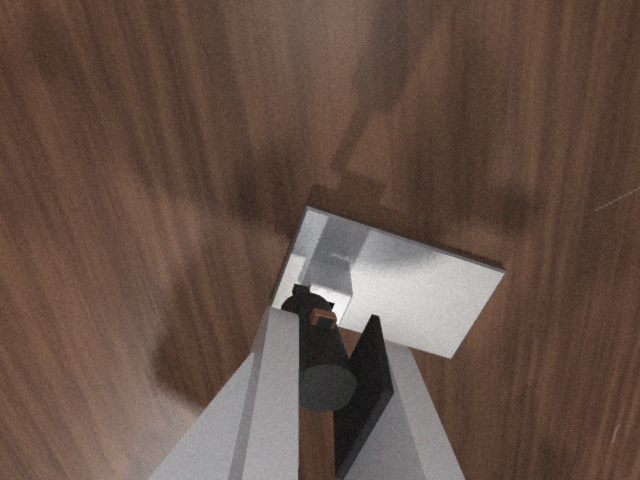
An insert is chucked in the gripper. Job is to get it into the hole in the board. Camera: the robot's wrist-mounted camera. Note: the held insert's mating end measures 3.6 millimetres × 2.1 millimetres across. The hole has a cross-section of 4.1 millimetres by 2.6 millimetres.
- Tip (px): (300, 288)
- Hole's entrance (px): (325, 305)
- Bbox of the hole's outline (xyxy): [315, 298, 335, 311]
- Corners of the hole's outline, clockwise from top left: (319, 298), (335, 303), (331, 311), (315, 307)
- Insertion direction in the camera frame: [0.00, -0.46, 0.89]
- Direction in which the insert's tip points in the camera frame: [-0.16, -0.38, 0.91]
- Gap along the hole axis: 0.5 mm
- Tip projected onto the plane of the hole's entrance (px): (300, 287)
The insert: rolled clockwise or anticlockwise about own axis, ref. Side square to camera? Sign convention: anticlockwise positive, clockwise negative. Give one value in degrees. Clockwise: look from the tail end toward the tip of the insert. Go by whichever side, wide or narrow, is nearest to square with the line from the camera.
-30
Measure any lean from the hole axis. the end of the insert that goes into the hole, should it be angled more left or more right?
right
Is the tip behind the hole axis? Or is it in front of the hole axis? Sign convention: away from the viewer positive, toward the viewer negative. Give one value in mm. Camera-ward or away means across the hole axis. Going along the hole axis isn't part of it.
-4.9
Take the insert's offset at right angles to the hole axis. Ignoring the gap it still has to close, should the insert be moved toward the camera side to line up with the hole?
No
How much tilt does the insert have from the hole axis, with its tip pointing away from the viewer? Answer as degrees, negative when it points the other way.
5
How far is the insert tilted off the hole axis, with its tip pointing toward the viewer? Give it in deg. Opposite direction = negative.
-5
